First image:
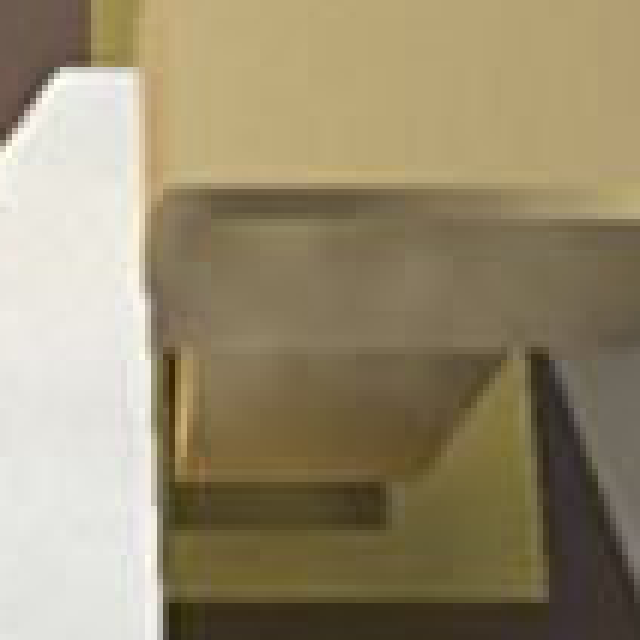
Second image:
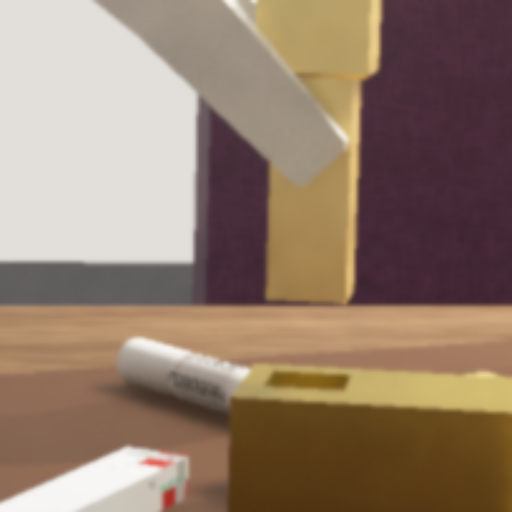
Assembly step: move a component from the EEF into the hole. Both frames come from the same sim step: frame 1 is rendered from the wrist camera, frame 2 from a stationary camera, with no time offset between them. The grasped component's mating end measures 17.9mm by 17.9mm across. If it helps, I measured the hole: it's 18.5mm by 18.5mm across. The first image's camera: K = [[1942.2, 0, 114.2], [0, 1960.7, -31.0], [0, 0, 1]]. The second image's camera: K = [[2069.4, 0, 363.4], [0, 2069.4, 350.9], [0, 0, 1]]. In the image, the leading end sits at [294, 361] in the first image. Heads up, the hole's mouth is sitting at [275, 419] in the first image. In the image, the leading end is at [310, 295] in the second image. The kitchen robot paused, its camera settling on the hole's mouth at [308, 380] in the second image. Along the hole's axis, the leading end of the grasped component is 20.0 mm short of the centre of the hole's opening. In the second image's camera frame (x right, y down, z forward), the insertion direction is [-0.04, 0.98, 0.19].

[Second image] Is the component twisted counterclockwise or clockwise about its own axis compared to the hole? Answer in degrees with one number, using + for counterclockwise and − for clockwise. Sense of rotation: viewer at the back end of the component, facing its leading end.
0.0
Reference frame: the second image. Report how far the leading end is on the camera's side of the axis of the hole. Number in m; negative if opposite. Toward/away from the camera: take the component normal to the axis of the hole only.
0.000
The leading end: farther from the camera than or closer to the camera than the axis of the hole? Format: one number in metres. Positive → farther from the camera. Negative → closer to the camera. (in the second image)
0.000
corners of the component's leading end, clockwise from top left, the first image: [175, 247], [404, 247], [420, 481], [179, 481]
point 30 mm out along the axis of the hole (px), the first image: [306, 324]
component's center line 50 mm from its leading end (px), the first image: [373, 121]
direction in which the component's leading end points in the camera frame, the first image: [0.00, 0.43, 0.90]
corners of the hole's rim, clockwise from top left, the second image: [273, 370], [351, 374], [344, 391], [263, 386]
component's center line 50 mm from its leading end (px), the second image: [317, 75]
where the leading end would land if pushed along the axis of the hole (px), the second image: [307, 380]
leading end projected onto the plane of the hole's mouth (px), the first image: [275, 421]
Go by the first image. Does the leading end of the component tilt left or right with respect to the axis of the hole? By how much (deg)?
left, 0.1°
